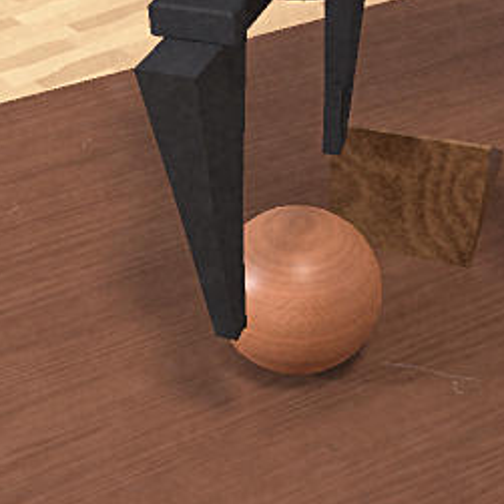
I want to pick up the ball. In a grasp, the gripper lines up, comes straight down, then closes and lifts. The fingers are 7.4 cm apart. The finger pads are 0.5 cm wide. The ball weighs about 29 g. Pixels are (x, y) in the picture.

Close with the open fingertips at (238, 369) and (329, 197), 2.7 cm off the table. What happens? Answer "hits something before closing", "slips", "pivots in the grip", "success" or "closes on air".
success
